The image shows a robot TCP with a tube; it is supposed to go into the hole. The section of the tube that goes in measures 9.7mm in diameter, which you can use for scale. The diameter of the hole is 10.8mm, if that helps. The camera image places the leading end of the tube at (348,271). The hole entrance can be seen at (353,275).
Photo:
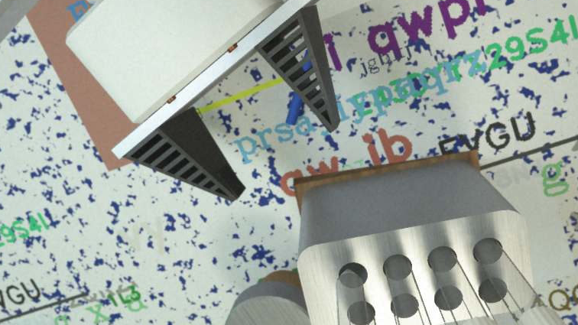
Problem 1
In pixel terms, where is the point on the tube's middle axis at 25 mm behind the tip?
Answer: (352,312)
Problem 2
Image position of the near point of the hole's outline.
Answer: (351,262)
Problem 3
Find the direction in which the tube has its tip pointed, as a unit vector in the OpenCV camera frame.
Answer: [0.02, -0.28, 0.96]
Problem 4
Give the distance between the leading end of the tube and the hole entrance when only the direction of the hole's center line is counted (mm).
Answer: 0.2 mm
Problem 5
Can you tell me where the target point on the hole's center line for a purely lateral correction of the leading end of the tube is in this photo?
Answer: (353,275)
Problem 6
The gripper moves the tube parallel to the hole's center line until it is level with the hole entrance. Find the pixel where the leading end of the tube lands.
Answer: (348,271)
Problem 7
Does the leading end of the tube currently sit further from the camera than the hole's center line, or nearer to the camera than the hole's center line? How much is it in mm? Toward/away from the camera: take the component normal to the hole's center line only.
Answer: Nearer, 1.8 mm
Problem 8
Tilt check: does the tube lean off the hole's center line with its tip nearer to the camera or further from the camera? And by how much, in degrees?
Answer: 0°
